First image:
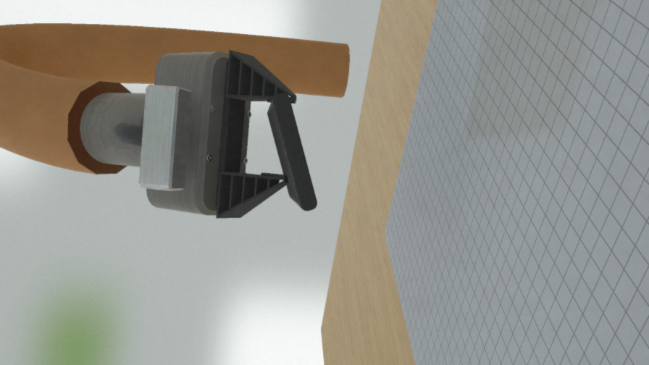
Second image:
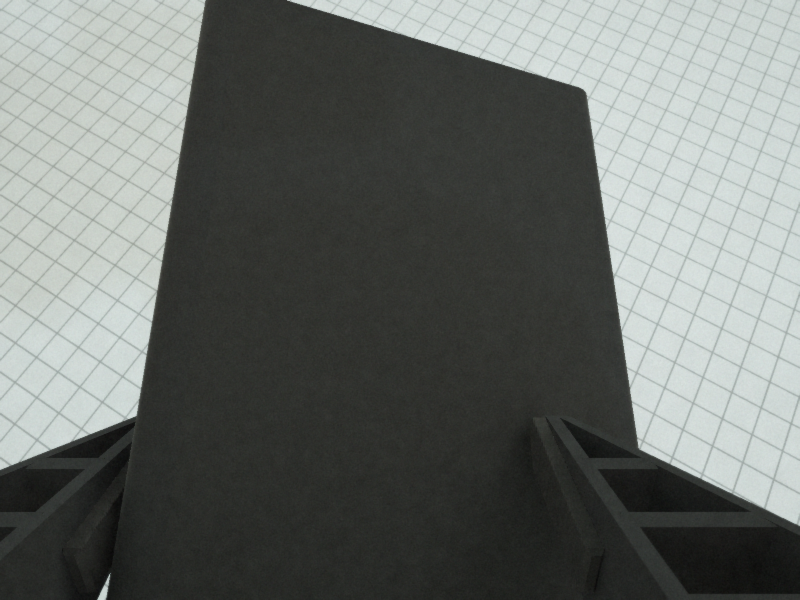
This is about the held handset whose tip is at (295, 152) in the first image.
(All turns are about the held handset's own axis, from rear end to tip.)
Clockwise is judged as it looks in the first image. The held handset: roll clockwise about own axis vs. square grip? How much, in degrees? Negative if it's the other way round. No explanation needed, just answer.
-20
